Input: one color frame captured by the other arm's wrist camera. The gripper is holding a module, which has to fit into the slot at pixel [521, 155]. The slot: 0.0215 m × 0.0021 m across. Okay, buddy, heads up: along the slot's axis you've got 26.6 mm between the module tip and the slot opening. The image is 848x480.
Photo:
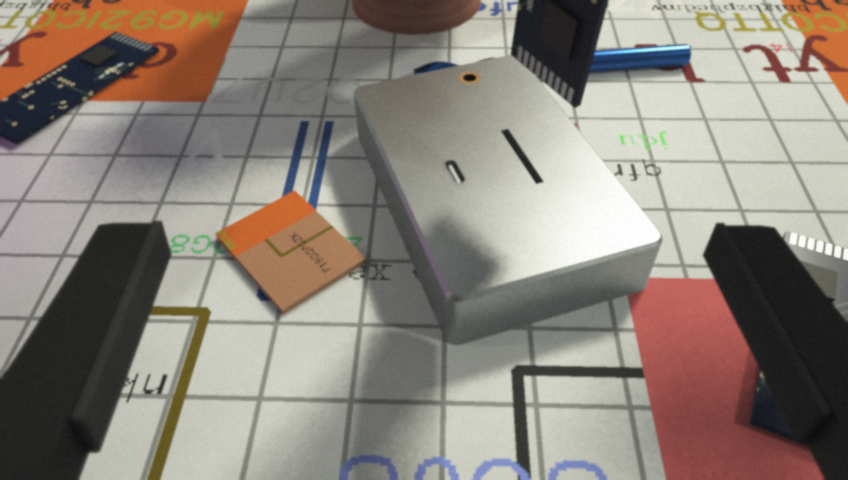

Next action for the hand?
Swing the module's upper end 3.0° left and 4.4° away from the camera, pivoting on its leading end. Twist it 15.8° clockwise, as seen from its upper end. Move the module 2.9 mm left and 6.2 mm away from the camera. Then guide it straight in.
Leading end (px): [544, 79]
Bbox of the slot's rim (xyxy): [500, 128, 544, 184]
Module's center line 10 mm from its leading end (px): [552, 39]
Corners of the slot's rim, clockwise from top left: [500, 130], [508, 128], [544, 182], [536, 184]
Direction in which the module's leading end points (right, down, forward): [-0.02, 0.61, 0.79]
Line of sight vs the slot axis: 49.7°
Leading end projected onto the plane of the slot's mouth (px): [531, 173]
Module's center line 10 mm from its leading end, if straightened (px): [549, 37]
